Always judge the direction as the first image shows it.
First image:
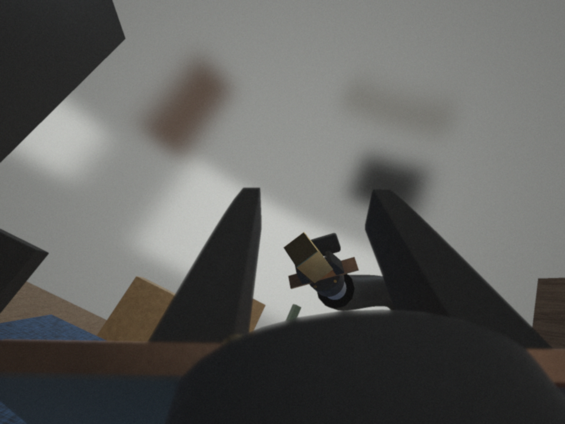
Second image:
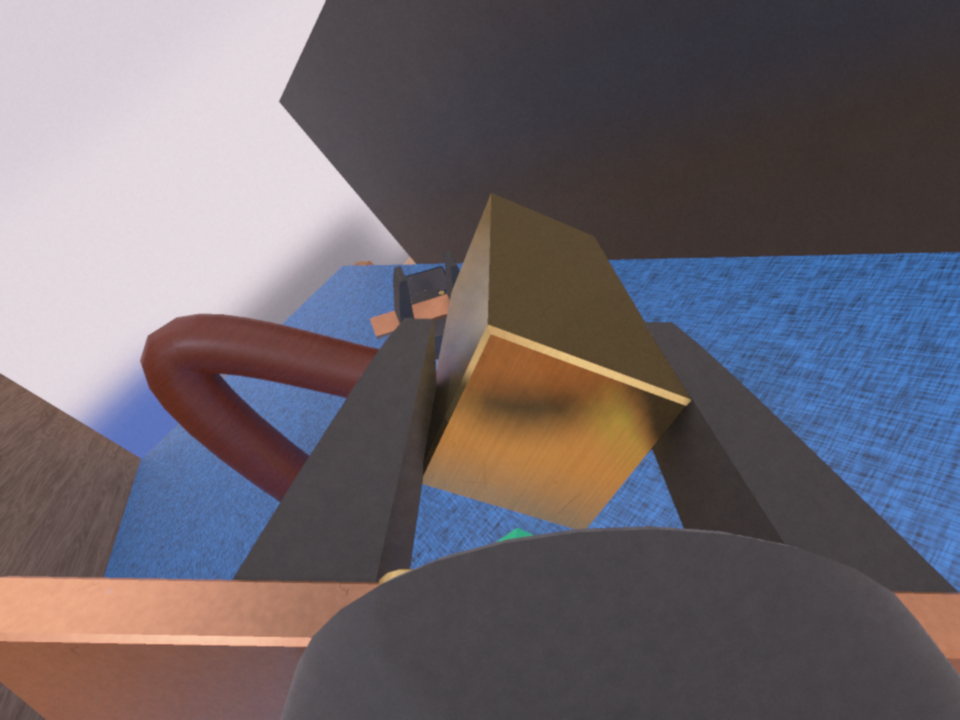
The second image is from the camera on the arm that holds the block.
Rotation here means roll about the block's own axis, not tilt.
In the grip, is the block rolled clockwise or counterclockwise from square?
Counterclockwise
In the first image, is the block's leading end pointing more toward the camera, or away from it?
Toward
